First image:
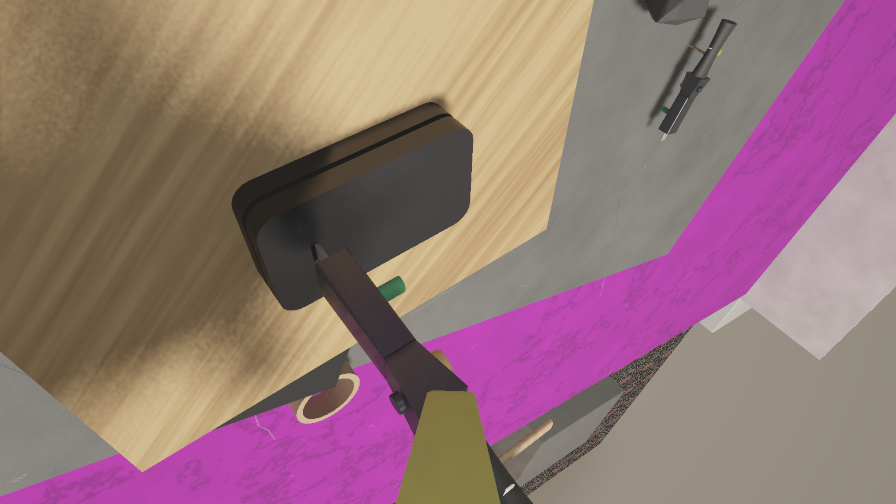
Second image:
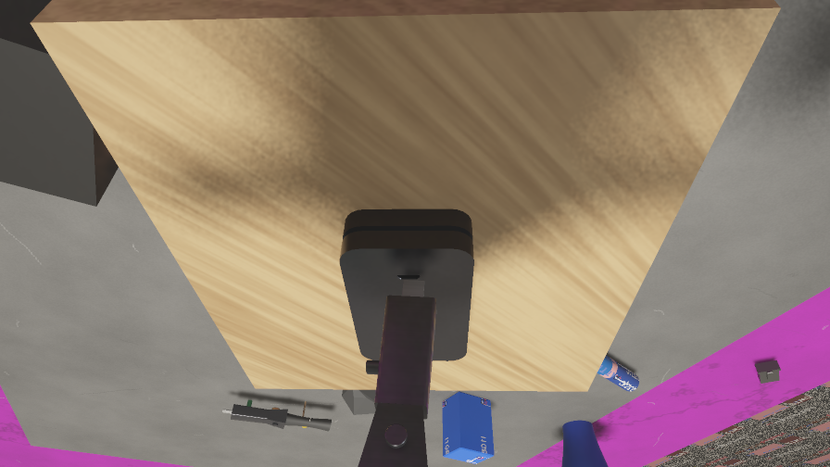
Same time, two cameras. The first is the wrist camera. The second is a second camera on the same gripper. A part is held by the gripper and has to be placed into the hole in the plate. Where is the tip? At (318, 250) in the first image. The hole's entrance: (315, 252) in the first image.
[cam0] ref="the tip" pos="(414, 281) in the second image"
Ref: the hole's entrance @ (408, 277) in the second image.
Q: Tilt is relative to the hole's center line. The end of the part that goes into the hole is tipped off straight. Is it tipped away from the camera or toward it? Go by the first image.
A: toward
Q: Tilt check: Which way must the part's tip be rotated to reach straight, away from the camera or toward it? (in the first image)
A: The tip must be rotated 3.1° away from the camera.
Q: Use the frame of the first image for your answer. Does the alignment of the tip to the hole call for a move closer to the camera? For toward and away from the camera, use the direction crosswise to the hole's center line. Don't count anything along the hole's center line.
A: No
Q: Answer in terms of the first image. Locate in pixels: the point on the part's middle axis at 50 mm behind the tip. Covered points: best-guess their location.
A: (495, 486)
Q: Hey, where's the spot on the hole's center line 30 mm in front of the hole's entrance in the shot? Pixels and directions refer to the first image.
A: (409, 373)
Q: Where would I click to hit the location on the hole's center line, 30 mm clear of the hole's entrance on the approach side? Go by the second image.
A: (402, 427)
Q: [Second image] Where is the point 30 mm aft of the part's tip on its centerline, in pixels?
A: (399, 432)
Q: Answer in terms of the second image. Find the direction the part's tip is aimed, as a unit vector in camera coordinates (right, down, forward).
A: [0.08, -0.76, 0.64]
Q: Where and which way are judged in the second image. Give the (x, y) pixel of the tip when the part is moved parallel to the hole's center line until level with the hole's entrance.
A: (414, 278)
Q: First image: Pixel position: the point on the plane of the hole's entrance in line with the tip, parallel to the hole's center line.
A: (316, 247)
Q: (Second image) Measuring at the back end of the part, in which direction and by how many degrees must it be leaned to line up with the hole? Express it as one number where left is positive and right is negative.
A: -3.2°
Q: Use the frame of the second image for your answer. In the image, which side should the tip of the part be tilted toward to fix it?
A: Left
